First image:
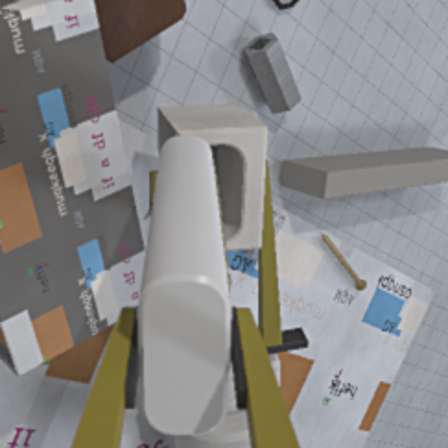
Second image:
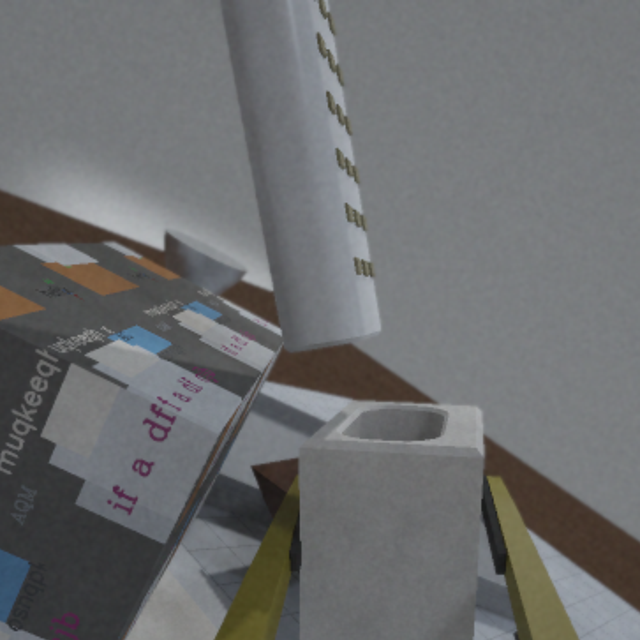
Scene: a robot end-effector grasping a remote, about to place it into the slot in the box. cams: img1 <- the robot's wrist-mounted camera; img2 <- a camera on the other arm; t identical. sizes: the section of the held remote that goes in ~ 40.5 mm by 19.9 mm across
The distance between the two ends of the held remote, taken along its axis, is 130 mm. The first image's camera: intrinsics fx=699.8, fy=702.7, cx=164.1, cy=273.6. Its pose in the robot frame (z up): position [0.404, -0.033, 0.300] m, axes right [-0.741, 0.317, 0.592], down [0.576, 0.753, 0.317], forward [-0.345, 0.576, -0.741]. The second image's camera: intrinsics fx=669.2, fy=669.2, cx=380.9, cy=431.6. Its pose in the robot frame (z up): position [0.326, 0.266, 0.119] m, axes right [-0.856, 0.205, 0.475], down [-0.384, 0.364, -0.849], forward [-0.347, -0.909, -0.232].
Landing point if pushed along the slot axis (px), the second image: (336, 410)
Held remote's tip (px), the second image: (337, 342)

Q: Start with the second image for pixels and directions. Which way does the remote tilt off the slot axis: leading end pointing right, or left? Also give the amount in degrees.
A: 11° right

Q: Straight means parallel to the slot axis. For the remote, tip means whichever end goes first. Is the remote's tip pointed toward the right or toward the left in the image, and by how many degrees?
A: Toward the right, 11°
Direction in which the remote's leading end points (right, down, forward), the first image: [0.03, -0.40, 0.91]
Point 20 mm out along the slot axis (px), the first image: (229, 211)
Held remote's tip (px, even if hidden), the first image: (185, 187)

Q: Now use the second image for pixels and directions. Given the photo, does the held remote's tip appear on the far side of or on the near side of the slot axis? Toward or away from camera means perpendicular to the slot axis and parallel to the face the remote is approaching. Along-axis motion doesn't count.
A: Far side
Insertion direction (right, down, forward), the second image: [-0.02, 0.98, 0.21]
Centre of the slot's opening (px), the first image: (217, 195)
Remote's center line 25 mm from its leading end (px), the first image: (185, 207)

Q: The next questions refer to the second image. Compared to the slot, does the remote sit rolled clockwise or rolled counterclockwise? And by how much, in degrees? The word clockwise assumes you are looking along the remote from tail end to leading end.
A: 0°
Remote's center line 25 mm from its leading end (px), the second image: (319, 242)

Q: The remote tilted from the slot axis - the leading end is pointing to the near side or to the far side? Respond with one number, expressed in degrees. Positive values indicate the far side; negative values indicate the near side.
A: -2

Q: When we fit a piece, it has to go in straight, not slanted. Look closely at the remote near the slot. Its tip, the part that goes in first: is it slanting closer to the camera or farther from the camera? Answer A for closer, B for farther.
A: A
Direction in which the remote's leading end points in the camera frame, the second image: [0.16, 0.97, 0.17]
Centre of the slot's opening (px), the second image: (396, 420)
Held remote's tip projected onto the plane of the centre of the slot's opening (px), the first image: (177, 174)
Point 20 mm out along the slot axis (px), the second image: (399, 337)
